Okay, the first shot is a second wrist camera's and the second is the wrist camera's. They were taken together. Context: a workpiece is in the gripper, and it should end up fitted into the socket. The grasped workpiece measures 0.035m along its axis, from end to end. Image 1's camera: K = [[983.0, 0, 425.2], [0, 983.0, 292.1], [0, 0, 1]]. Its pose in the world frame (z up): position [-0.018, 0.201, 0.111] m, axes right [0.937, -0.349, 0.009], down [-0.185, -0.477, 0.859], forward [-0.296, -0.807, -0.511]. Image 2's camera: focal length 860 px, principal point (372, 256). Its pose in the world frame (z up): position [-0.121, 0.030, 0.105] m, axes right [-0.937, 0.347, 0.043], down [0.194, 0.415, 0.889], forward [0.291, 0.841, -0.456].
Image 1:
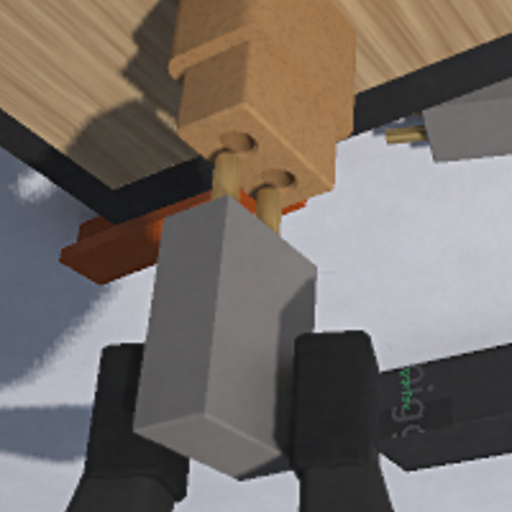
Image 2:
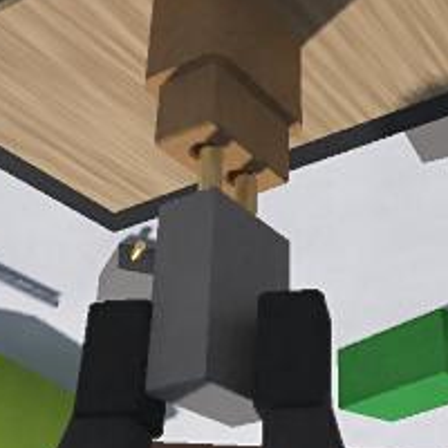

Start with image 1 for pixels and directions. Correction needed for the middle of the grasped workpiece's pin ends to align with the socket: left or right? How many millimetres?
right, 1 mm
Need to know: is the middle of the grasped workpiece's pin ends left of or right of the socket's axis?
left
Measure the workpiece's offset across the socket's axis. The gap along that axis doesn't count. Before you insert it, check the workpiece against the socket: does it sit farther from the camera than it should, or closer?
Farther
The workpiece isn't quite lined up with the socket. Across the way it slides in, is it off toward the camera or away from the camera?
away
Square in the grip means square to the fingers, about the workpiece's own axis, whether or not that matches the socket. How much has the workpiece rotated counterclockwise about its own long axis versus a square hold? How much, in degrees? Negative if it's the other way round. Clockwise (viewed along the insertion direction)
24
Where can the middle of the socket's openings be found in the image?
(257, 163)
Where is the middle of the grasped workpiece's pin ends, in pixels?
(250, 178)
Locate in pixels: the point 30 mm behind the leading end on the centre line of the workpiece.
(227, 408)
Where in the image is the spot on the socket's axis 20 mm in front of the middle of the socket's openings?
(243, 308)
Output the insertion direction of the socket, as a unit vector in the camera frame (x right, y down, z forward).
[-0.01, -0.86, 0.51]
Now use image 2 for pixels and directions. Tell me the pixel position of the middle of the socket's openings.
(224, 165)
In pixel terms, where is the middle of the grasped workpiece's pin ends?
(229, 166)
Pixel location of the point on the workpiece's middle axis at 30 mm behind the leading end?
(221, 368)
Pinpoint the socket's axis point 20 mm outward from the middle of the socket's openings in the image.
(218, 293)
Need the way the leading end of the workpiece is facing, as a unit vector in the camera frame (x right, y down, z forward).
[-0.04, -0.88, 0.47]
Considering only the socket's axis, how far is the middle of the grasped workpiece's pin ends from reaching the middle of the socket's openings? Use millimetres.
1 mm
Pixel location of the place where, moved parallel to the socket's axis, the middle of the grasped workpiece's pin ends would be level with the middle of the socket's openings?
(230, 160)
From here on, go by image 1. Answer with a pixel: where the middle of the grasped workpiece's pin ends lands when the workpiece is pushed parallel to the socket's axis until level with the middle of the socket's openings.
(250, 170)
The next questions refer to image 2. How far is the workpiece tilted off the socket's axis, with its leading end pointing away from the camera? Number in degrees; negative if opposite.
1
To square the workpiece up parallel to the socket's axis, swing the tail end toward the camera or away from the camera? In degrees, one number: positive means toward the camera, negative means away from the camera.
-1
